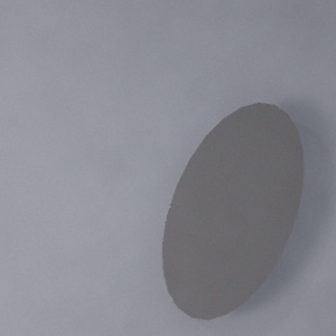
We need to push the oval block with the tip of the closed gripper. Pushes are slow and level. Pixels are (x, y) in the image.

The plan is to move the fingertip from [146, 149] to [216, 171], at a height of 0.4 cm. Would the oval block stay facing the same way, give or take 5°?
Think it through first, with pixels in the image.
In the image, it goes mostly right.
The center of mass is at [231, 210].
The push's line passes above the center of mass.
Pushing right, above the center of mass, turns it clockwise.
Answer: No.
